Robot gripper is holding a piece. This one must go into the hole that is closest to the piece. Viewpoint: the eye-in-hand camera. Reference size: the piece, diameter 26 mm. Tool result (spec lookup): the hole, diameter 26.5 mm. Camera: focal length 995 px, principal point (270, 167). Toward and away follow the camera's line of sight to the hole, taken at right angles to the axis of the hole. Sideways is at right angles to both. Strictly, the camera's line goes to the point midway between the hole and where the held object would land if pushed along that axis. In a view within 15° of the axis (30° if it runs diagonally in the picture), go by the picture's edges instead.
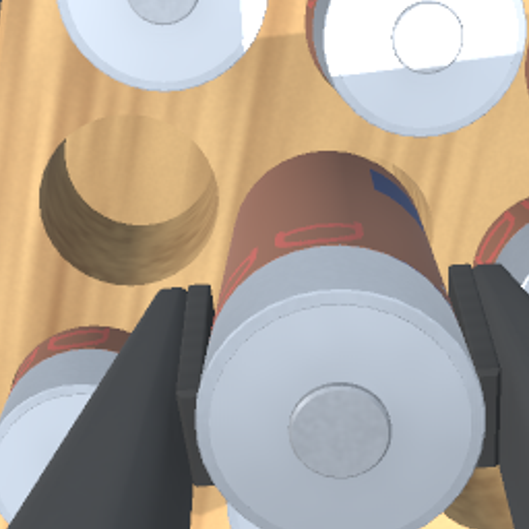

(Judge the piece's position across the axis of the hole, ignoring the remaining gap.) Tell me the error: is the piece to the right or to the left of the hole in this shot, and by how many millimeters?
To the left, 2.9 millimeters

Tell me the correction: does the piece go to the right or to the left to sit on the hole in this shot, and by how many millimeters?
To the right, 2.9 millimeters

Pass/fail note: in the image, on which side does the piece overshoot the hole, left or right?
Left

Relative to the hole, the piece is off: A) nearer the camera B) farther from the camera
A

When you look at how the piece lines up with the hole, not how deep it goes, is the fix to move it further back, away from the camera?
Yes

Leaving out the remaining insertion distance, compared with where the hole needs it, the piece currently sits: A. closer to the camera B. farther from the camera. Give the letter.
A

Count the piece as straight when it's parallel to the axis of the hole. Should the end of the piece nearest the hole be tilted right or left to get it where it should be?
left

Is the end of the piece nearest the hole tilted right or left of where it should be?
right
